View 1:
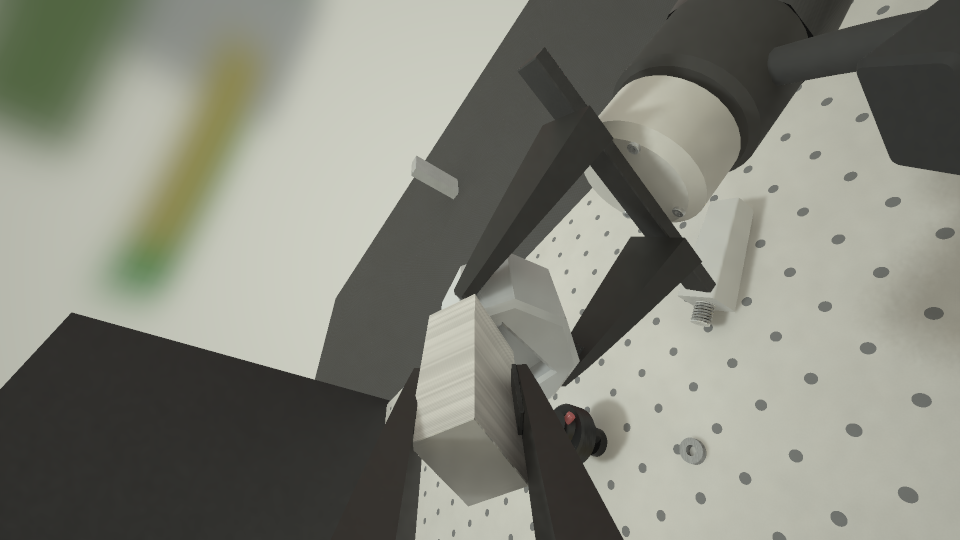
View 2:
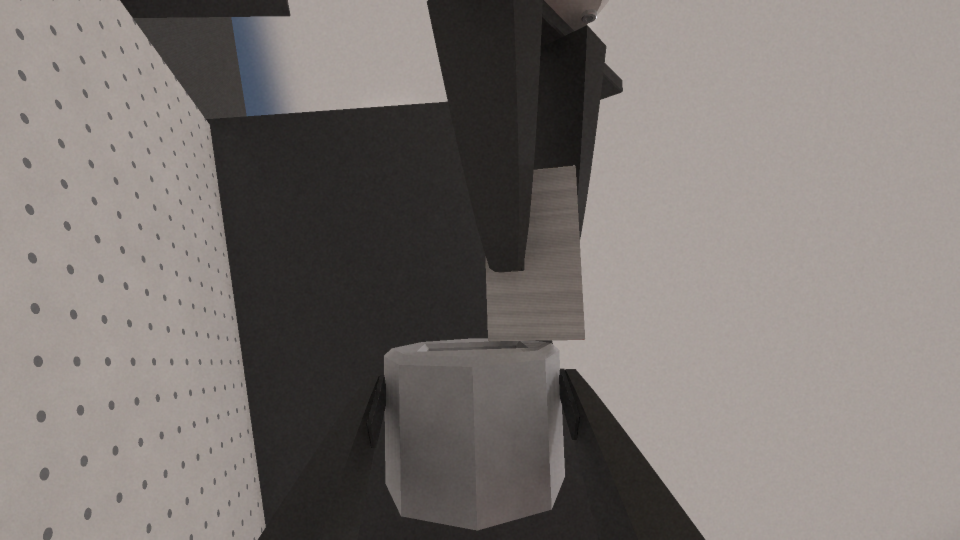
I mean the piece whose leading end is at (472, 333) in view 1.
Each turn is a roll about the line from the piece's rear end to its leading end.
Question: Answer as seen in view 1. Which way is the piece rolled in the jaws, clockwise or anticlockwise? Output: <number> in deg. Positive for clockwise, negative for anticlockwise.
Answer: -29
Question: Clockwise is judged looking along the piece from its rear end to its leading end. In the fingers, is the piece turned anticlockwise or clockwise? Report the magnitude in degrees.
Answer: 29° anticlockwise
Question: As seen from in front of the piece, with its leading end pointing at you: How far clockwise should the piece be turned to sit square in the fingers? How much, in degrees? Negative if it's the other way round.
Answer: -29
